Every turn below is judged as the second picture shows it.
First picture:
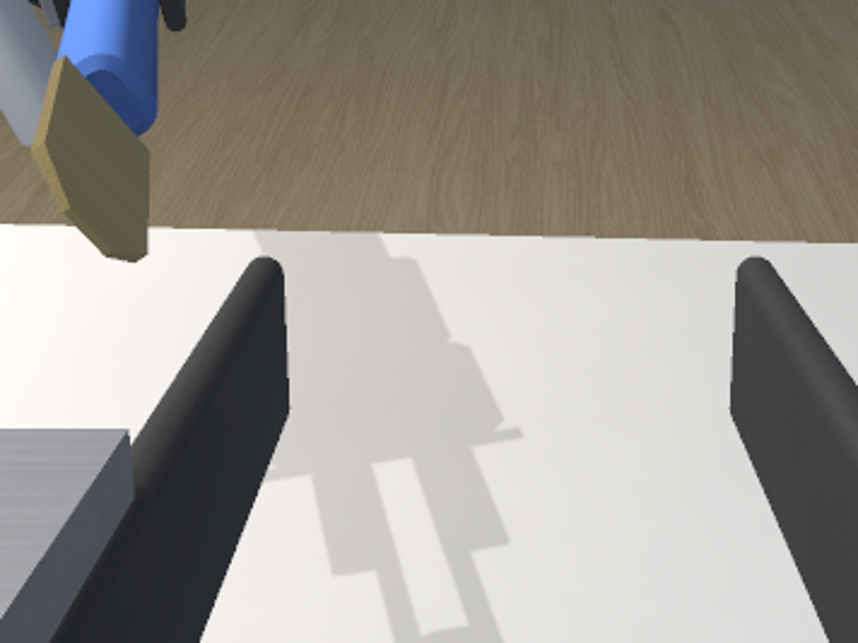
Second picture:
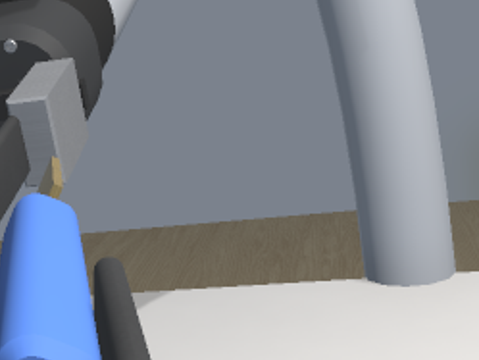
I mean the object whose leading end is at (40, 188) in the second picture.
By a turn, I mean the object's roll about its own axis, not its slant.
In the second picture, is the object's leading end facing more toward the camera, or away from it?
away
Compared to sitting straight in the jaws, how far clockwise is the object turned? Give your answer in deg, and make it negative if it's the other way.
+21.7
